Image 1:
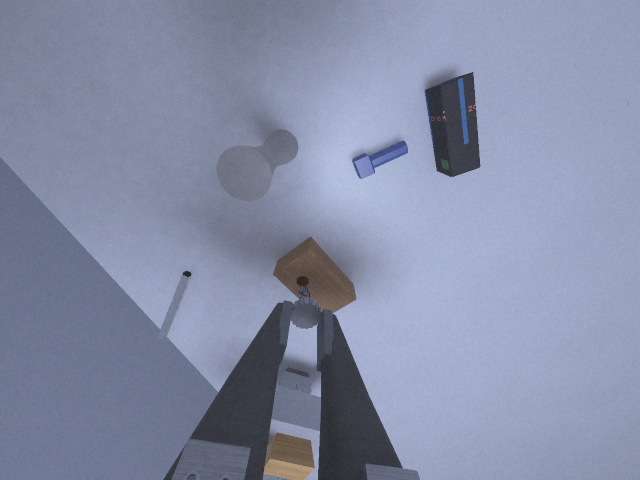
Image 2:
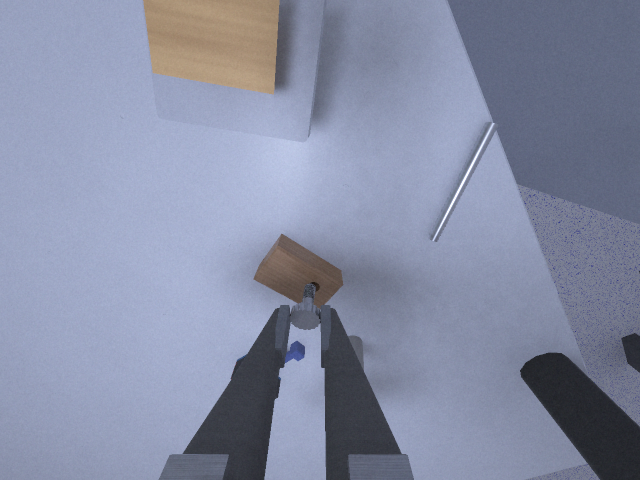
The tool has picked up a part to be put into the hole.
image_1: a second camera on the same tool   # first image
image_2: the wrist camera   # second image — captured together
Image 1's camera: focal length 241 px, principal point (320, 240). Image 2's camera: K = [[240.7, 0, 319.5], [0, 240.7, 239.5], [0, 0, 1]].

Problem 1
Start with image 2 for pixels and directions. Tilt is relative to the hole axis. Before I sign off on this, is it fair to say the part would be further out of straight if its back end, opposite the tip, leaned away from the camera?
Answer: Yes

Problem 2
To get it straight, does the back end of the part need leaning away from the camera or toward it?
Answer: Toward the camera

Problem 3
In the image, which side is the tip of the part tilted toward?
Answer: Right

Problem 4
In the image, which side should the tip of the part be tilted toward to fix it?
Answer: Left

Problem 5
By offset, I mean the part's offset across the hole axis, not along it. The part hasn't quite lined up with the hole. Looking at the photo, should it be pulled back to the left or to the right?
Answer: It should be pulled back to the right.

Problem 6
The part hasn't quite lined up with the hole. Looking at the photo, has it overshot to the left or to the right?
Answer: It has overshot to the left.

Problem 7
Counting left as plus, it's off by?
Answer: 2.4 mm

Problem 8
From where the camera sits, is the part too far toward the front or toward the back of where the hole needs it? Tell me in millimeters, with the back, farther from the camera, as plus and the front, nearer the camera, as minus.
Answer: -3.6 mm

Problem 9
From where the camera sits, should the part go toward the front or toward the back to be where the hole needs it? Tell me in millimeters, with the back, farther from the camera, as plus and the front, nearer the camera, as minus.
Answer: +3.6 mm

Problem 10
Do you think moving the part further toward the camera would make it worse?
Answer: Yes
